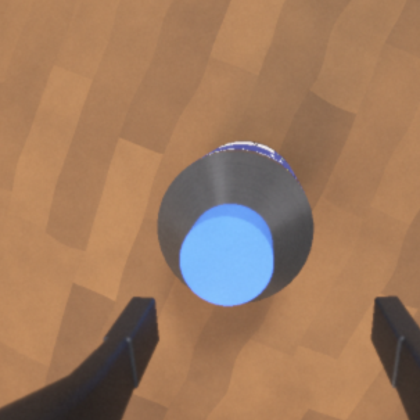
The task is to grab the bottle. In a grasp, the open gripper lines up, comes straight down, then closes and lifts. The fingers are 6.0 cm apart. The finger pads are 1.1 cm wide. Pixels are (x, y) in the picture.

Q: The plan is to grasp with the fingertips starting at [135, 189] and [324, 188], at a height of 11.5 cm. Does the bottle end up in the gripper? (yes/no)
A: no
